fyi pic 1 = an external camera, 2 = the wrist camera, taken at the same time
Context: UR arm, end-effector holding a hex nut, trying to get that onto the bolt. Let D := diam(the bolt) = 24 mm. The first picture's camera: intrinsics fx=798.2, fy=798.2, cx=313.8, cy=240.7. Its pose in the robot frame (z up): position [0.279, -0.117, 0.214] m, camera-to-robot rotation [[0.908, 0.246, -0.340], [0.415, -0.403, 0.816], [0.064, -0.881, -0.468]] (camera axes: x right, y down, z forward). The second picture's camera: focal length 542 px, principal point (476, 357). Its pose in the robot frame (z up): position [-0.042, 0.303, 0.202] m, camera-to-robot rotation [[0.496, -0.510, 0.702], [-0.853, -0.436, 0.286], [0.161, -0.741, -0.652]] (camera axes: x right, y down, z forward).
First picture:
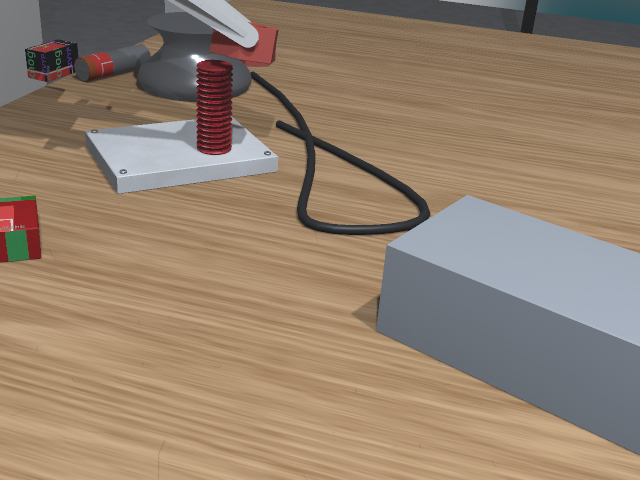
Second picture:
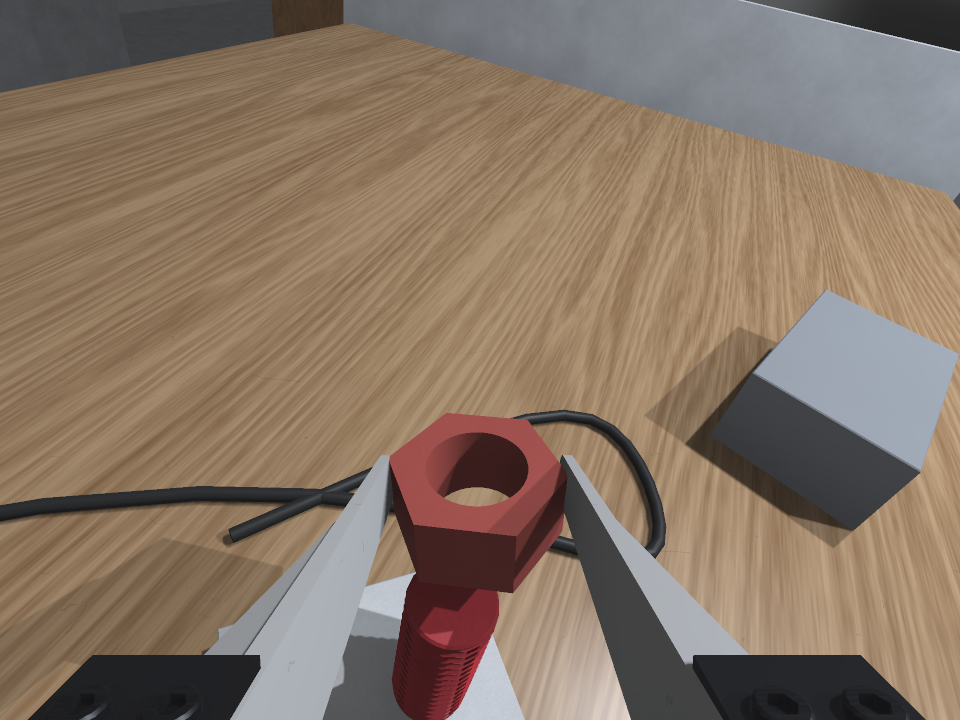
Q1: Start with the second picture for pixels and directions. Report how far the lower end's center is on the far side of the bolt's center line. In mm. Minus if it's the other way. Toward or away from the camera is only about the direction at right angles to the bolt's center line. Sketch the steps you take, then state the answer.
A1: The second picture: lower end at (476, 522), bolt at (453, 599)
The first picture: lower end at (242, 56), bolt at (214, 64)
Let g be the gap along the axis, d the offset away from the second picture's camera, and s the offset to the right in the second picture
s ≈ 0.1 mm
In the second picture it looks 19.2 mm out along the axis: 0.43 g + 0.9 d = 19.2
In the first picture it looks 5.4 mm out along the axis: 0.96 g - 0.07 d - 0.26 s = 5.4
Solving: g = 7.0 mm, d = 18.0 mm
Answer: 18.0
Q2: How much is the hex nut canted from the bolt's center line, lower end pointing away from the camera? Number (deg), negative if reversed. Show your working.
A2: Lower end at (476, 522)
20 mm back along its center line: (476, 467)
If it were straight, that would be at (490, 477)
The difference has a component of 6.5 px away from the camera
At about 3.34 px/mm, that's 6.5 / 3.34 = 1.9 mm
Its tail end leans asin(1.9 / 20) = 5° that way, so its lower end points toward the camera
Answer: -5
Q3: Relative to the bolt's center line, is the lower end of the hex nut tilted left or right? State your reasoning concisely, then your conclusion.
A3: Lower end at (476, 522)
20 mm back along its center line: (476, 467)
If it were straight, that would be at (490, 477)
The difference has a component of 15.8 px left
At about 4.16 px/mm, that's 15.8 / 4.16 = 3.8 mm
Its tail end leans asin(3.8 / 20) = 11° that way, so its lower end points right
Answer: Right
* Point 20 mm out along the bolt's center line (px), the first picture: (214, 33)
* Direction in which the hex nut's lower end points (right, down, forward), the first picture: [-0.19, 0.93, 0.30]
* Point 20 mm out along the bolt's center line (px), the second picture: (465, 558)
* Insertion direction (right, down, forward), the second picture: [-0.16, 0.74, 0.65]
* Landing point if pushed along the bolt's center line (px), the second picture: (472, 536)
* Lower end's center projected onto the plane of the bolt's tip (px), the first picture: (241, 67)
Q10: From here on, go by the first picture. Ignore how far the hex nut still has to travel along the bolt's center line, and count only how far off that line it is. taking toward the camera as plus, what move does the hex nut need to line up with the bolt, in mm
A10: -4.5 mm
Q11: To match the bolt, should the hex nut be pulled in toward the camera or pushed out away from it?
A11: Pushed out
